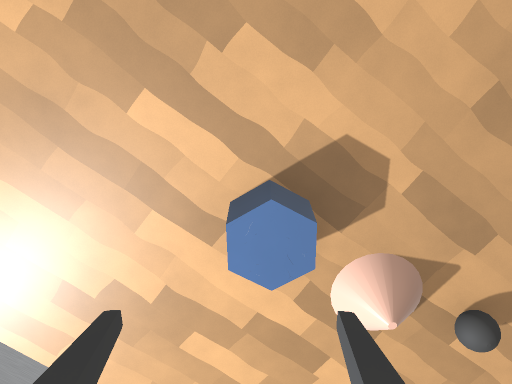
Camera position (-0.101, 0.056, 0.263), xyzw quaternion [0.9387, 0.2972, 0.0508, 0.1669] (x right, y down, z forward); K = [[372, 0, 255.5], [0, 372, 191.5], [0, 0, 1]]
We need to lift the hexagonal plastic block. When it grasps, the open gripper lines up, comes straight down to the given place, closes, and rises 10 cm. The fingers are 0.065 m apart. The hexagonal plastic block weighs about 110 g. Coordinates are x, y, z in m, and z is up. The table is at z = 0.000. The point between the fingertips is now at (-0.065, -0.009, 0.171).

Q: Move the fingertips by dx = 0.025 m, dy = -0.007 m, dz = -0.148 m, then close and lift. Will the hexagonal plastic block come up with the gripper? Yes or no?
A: No
